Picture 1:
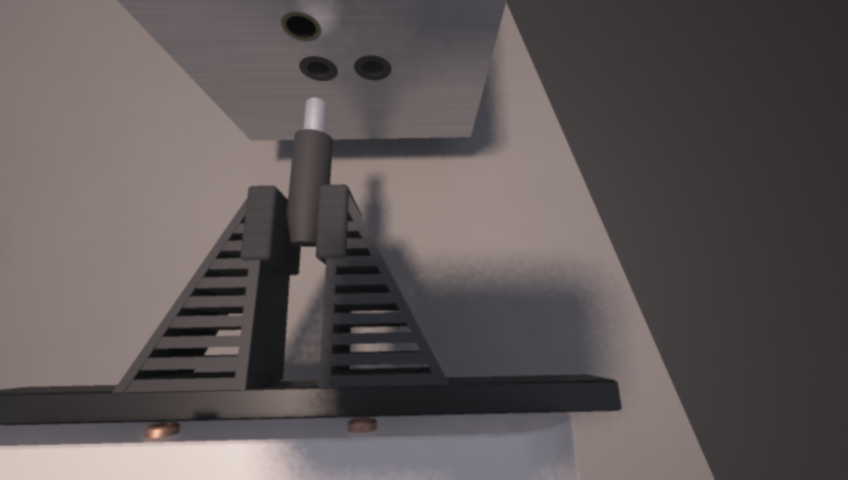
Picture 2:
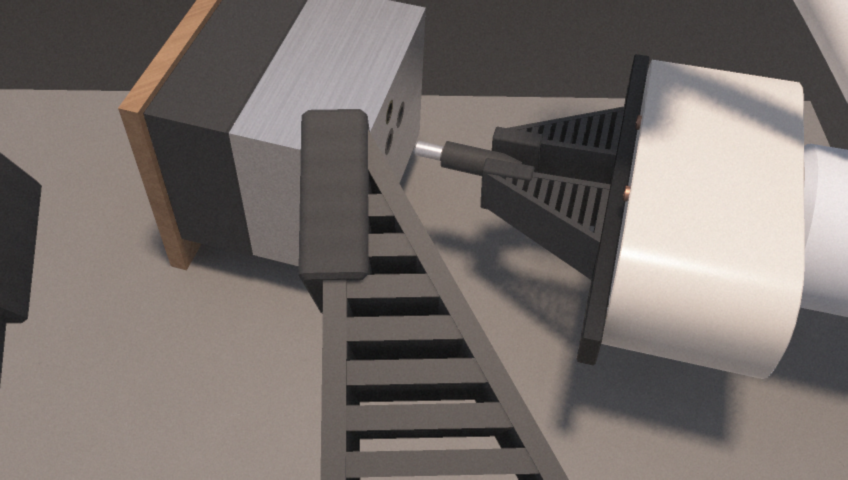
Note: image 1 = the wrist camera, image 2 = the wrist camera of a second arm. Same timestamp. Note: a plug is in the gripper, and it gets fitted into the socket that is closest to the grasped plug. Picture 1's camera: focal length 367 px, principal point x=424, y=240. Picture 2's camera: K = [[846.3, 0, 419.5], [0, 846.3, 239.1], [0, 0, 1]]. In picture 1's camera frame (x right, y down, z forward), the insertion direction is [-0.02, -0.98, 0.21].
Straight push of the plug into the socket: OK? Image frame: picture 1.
Yes. It's lined up and straight, so slide it straight in.
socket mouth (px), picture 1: x=318, y=69
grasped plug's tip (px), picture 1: x=317, y=101
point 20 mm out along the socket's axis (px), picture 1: x=315, y=136
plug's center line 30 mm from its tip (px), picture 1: x=308, y=208
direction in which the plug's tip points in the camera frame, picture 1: [0.00, -0.97, 0.24]
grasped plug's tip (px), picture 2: x=415, y=147
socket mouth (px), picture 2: x=389, y=141
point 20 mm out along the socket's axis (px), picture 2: x=442, y=153
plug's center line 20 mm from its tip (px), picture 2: x=468, y=159
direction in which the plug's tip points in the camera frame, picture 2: [-0.96, -0.23, 0.18]
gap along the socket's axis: 9.9 mm
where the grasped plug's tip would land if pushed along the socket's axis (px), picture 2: x=389, y=141
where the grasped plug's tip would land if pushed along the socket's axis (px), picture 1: x=318, y=69
